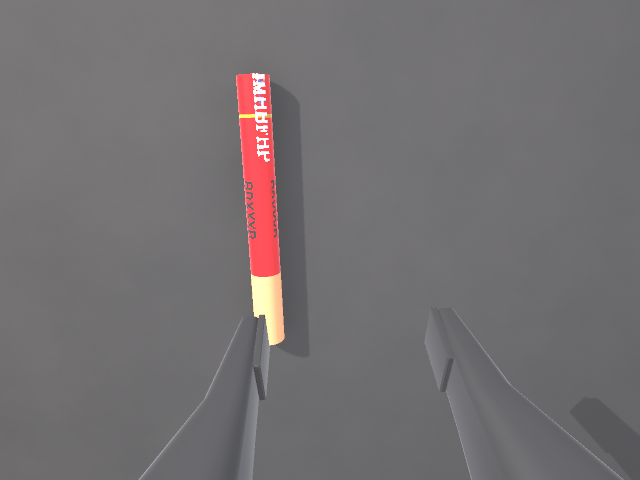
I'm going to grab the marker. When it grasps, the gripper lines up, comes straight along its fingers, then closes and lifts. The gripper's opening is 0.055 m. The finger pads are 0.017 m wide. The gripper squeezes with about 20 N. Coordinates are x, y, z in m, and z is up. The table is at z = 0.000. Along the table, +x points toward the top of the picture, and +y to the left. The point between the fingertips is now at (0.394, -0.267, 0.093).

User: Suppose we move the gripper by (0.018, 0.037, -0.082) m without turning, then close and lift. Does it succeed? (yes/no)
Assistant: yes
